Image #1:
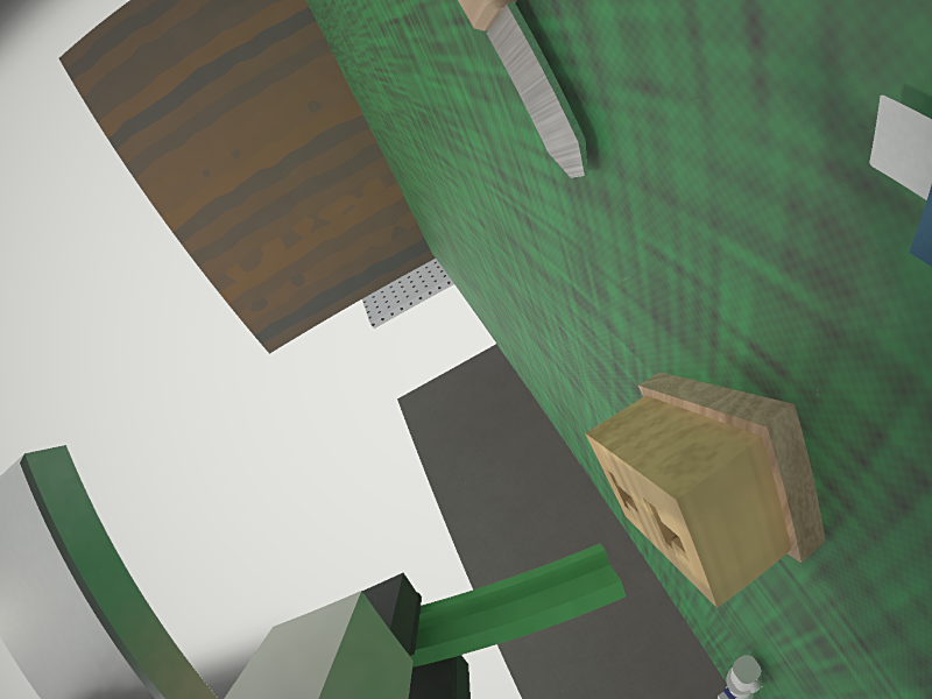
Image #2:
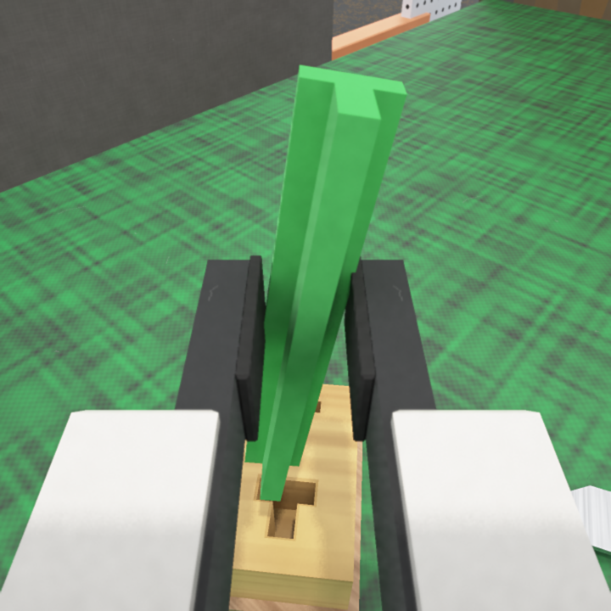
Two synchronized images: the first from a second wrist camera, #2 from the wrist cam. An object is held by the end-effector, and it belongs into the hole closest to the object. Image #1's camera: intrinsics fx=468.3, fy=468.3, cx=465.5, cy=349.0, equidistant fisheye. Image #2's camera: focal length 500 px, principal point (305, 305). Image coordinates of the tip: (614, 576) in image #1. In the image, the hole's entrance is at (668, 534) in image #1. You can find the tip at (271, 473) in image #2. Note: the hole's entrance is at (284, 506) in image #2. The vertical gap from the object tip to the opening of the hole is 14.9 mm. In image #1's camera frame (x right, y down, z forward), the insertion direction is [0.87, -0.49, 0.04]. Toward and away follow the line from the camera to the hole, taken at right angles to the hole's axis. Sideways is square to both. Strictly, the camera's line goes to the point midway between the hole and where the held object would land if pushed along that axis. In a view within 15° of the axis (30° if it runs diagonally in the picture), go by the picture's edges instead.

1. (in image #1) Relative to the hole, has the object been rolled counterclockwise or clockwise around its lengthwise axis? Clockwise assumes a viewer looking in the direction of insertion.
Counterclockwise
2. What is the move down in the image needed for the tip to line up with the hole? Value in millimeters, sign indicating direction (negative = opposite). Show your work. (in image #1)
Tip at (614, 576), hole at (668, 534)
Gap along the axis ≈ 14.9 mm
Pushed straight in, it lands at (669, 541)
Its miss has a component of 6.3 px down in the image
Scale that way ≈ 4.17 px/mm
Offset = 6.3 / 4.17 = 1.5 mm
So: -1.5
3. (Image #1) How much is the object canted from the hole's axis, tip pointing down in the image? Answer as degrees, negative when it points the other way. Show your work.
Tip at (614, 576)
30 mm back along its center line: (490, 622)
If it were straight, that would be at (498, 638)
The difference has a component of 17.8 px up in the image
At about 4.18 px/mm, that's 17.8 / 4.18 = 4.3 mm
Its back end leans asin(4.3 / 30) = 8° that way, so its tip points down in the image
So: 8
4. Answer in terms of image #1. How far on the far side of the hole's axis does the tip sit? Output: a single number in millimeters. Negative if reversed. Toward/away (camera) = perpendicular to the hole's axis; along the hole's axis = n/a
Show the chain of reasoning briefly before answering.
Image #1: tip at (614, 576), hole at (668, 534)
Image #2: tip at (271, 473), hole at (284, 506)
Let g be the gap along the axis, d the offset away from image #1's camera, and s the offset downward in image #1
s ≈ 1.5 mm
In image #1 it looks 15.1 mm out along the axis: 0.98 g + 0.2 d = 15.1
In image #2 it looks 7.3 mm out along the axis: 0.41 g + 0.82 d - 0.41 s = 7.3
Solving: g = 15.0 mm, d = 2.2 mm
So: 2.2
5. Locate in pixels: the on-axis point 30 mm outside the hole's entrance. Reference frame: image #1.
(553, 603)
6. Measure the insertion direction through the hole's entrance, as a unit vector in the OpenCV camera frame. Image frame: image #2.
[0.00, 0.72, 0.70]
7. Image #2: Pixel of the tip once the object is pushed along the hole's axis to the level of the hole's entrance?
(274, 502)
